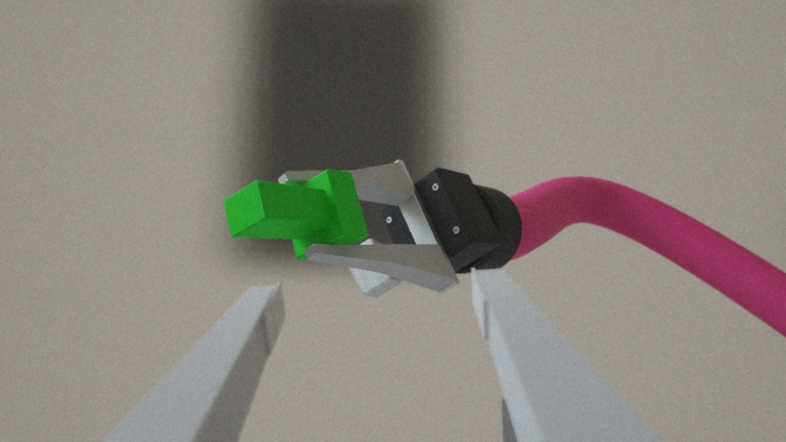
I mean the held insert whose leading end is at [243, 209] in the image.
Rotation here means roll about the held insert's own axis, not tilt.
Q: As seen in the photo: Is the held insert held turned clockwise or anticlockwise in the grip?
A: clockwise

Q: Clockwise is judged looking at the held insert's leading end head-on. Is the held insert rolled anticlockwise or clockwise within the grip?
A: clockwise
